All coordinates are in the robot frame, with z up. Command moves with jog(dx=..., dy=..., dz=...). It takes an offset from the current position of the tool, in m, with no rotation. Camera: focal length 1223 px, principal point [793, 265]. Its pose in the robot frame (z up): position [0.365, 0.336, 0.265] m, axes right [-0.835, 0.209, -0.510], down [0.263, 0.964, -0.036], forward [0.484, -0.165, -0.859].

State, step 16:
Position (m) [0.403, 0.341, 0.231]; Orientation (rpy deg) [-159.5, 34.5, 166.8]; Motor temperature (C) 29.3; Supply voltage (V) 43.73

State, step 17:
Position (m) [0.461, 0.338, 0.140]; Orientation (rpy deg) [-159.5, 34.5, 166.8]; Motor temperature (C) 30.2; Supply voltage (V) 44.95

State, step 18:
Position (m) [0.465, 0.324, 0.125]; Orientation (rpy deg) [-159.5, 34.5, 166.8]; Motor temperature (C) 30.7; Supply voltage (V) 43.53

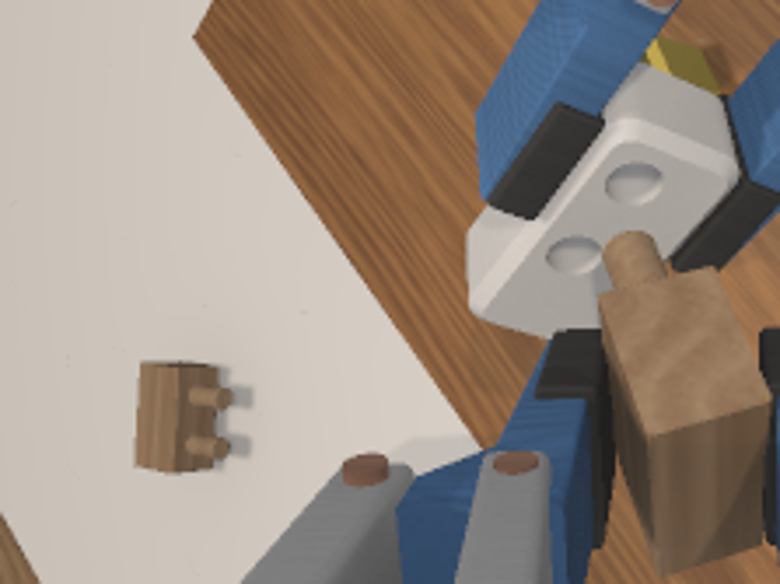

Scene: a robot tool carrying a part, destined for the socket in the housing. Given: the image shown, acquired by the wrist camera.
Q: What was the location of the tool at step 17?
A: [0.461, 0.338, 0.140]

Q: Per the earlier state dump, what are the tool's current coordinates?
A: [0.465, 0.324, 0.125]
